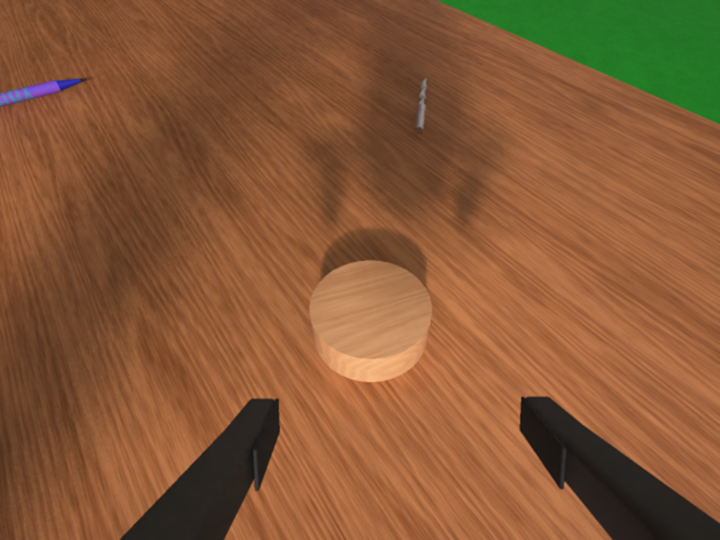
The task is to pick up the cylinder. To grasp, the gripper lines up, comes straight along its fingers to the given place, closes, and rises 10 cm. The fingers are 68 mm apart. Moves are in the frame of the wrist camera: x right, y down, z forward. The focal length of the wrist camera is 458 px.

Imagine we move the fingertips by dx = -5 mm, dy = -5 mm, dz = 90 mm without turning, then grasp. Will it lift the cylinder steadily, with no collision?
Yes.

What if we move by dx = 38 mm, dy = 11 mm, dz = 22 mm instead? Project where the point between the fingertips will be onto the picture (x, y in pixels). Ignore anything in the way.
(507, 427)
